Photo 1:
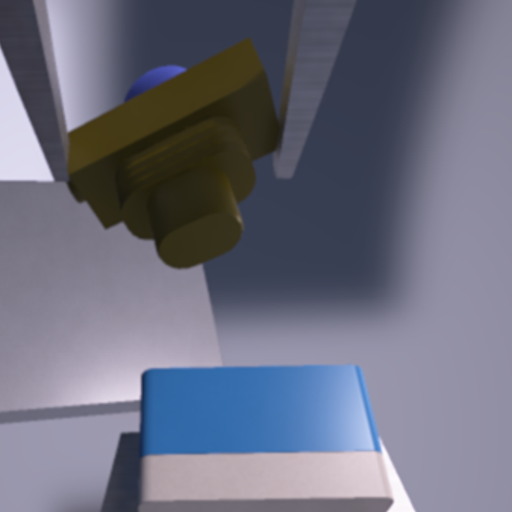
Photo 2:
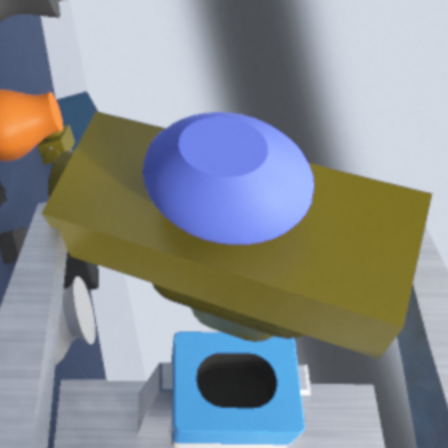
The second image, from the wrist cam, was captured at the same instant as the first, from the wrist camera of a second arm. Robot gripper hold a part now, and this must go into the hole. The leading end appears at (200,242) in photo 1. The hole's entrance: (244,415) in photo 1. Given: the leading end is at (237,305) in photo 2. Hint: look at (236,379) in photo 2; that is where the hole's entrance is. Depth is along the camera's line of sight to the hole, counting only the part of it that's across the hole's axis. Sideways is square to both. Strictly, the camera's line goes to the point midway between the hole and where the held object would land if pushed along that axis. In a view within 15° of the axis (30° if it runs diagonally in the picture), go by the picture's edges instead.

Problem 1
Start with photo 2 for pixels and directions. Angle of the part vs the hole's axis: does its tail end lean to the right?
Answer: No
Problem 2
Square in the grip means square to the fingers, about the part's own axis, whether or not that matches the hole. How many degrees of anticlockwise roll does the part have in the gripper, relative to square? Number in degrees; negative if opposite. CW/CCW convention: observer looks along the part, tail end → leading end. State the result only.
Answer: -21
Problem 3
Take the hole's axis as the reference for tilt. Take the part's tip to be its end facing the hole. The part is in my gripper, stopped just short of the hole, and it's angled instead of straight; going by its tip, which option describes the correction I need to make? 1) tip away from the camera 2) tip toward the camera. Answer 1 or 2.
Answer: 2
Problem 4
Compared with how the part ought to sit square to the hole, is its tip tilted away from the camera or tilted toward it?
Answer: Away from the camera
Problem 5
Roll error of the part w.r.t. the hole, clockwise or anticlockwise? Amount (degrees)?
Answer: Clockwise, 22 deg
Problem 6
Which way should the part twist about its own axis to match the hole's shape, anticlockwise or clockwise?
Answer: Anticlockwise
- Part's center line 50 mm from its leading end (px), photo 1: (164,114)
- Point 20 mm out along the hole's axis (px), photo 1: (236,333)
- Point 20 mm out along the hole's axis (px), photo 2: (246,357)
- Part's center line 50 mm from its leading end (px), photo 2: (227,193)
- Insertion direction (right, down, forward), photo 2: [-0.02, 0.55, 0.84]
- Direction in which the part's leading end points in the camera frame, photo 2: [0.15, 0.48, 0.87]
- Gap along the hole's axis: 50.2 mm
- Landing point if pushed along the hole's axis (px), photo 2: (215,374)
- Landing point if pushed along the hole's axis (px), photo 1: (210,419)
